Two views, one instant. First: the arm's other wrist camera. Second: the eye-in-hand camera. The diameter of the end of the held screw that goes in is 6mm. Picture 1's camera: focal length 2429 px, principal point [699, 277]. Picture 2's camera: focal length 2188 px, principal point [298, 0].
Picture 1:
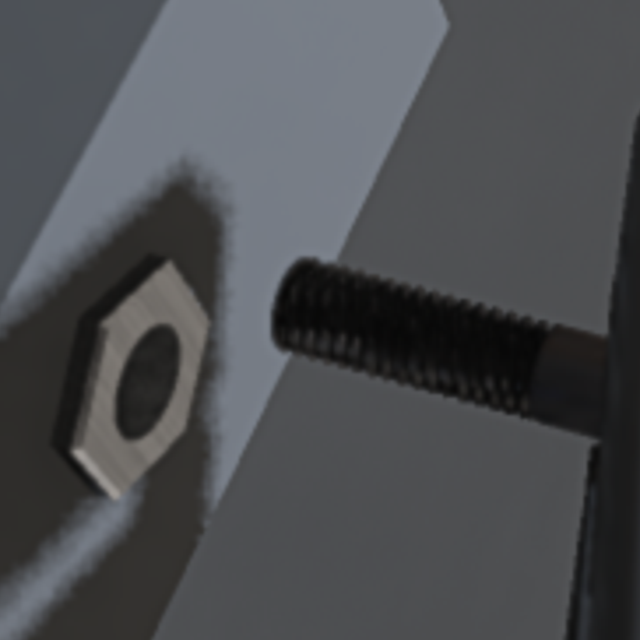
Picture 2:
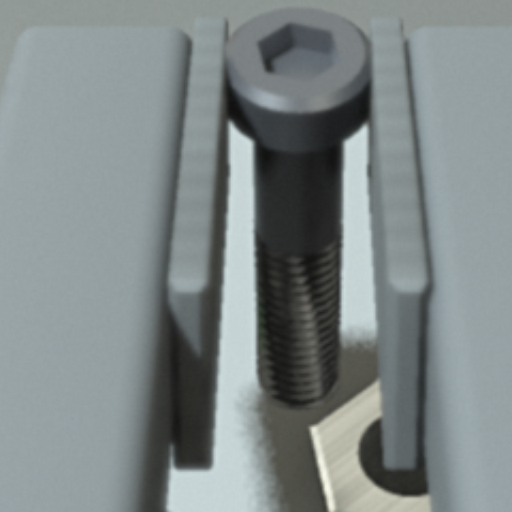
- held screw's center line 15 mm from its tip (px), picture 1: [528, 367]
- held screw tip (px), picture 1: [291, 303]
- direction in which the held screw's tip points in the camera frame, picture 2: [0.00, 0.74, 0.67]
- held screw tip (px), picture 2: [298, 378]
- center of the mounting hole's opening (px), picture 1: [148, 382]

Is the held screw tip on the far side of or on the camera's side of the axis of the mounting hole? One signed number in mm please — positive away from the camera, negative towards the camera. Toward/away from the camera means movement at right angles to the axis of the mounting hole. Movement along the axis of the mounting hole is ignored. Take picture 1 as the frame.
-4

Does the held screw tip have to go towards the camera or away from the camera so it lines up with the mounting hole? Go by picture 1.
away
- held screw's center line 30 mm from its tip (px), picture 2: [298, 70]
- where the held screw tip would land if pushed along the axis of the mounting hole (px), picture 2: [298, 453]
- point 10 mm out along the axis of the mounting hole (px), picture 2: [414, 371]

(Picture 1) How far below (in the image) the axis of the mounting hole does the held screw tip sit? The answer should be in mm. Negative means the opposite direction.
-7

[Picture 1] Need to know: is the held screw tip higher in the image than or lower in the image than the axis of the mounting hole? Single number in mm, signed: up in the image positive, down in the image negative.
7
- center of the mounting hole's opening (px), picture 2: [409, 452]

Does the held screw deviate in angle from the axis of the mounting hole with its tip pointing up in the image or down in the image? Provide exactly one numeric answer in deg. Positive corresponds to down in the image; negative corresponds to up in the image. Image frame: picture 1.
1

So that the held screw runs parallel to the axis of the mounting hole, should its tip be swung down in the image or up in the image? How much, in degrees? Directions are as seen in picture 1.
up, 1 degree
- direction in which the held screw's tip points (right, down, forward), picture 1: [-0.94, -0.25, 0.22]
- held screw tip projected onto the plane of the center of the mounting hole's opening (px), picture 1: [153, 262]
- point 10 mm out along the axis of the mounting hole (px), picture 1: [293, 427]

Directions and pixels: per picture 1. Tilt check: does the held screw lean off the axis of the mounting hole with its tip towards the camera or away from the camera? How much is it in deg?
towards, 2 degrees

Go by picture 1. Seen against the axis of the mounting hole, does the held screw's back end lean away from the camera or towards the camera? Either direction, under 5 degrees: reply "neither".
neither
